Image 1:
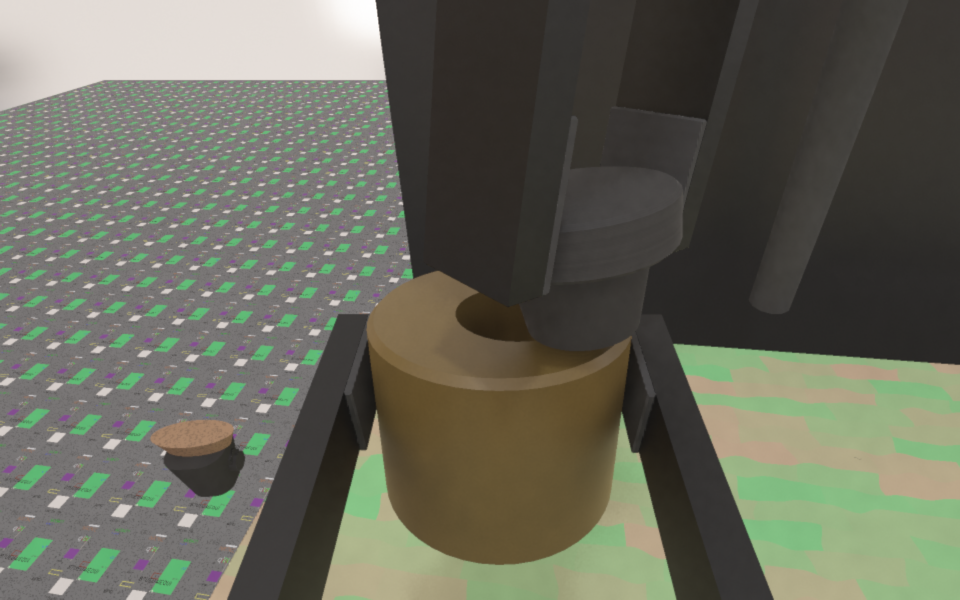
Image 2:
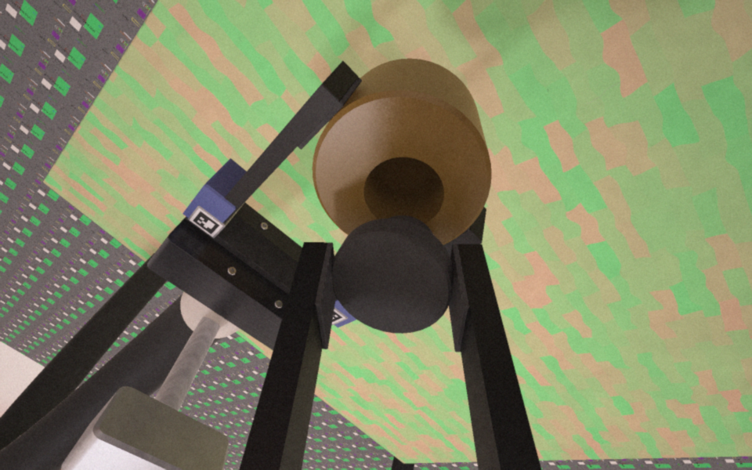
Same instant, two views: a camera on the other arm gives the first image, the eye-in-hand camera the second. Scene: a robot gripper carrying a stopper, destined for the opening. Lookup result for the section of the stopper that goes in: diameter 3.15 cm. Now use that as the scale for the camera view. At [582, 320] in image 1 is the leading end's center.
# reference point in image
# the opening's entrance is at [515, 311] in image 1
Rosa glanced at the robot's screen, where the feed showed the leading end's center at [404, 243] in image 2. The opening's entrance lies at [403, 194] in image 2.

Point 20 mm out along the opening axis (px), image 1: [516, 240]
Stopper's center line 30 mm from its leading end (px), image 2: [389, 285]
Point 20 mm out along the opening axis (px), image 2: [399, 221]
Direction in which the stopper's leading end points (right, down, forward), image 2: [0.24, -0.48, 0.84]
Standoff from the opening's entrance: 0.5 cm
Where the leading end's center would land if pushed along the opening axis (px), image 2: [405, 237]
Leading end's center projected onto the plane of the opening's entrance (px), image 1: [580, 337]

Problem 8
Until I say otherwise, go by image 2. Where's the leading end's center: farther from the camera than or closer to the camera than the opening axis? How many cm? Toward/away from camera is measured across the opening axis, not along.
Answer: Farther, 2.1 cm

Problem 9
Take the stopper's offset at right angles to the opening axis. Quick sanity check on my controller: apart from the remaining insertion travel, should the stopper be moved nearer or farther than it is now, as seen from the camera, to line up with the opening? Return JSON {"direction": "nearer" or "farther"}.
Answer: {"direction": "nearer"}

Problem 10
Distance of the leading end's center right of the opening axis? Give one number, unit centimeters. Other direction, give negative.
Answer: 0.3

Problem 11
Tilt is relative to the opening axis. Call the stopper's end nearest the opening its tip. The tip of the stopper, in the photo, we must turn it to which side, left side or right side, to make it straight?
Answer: left

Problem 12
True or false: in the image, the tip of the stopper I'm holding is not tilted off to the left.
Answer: True

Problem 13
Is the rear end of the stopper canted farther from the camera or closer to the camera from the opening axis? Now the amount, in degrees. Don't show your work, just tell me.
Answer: Closer, 4.7°

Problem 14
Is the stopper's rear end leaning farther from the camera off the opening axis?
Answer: No

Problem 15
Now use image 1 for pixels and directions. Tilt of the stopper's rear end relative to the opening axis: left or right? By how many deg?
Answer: Left, 8.3°

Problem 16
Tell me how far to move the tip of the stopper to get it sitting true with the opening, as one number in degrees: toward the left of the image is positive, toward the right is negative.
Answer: 8.3°
